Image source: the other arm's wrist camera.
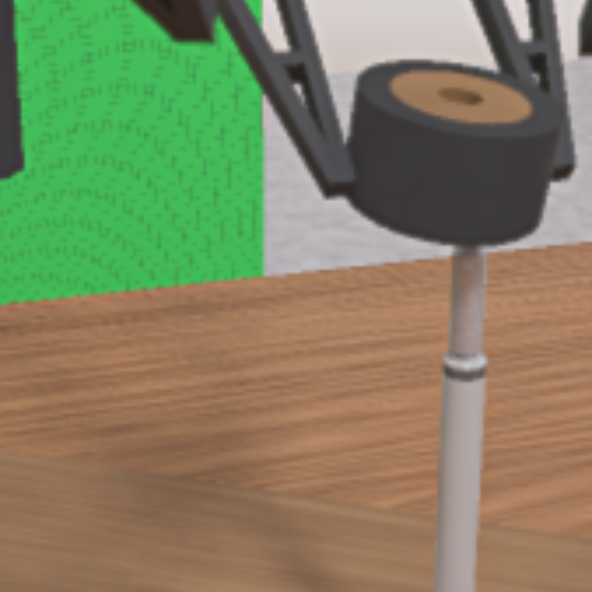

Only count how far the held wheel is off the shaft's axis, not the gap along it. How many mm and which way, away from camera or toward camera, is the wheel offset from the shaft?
9.5 mm toward the camera.

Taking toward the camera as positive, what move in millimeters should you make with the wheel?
-9.5 mm

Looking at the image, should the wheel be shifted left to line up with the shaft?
No

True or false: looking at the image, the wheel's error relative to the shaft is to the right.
False

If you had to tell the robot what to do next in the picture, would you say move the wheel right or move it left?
I'd say move it right.

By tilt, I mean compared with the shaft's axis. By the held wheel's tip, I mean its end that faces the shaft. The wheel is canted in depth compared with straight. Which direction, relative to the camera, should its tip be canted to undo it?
Toward the camera

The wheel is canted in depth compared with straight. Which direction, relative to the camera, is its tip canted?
Away from the camera

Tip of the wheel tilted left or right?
Left

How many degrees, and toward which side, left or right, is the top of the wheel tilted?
8 degrees, right

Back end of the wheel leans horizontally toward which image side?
Right
